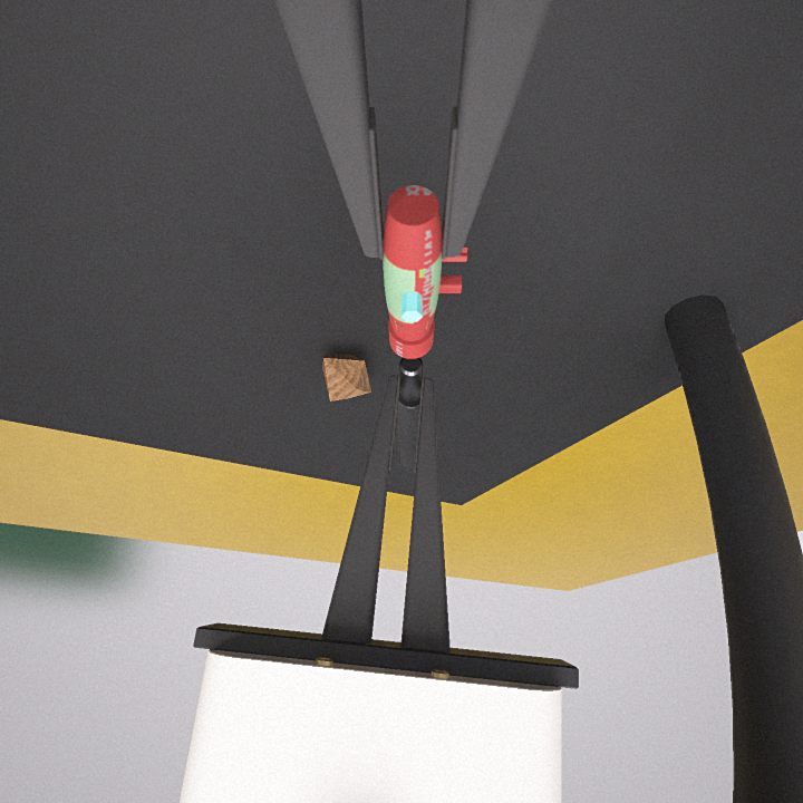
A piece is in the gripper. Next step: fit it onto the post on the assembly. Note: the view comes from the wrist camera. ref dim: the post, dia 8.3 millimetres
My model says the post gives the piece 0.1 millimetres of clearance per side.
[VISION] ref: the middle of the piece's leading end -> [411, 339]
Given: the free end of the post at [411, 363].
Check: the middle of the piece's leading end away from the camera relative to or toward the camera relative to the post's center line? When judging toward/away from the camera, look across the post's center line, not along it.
toward
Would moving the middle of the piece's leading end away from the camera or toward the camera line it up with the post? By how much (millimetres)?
away, 3.7 mm
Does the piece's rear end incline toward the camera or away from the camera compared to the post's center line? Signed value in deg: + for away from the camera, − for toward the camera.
0
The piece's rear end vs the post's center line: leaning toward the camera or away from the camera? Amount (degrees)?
0 deg
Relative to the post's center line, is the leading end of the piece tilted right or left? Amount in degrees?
0 deg
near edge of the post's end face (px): [411, 372]
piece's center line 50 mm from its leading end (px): [412, 227]
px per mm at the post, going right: 2.9
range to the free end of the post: 18.8 cm
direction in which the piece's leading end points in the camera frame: [0.01, 0.38, 0.92]
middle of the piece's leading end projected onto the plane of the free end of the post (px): [411, 373]
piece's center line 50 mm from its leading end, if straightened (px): [411, 228]
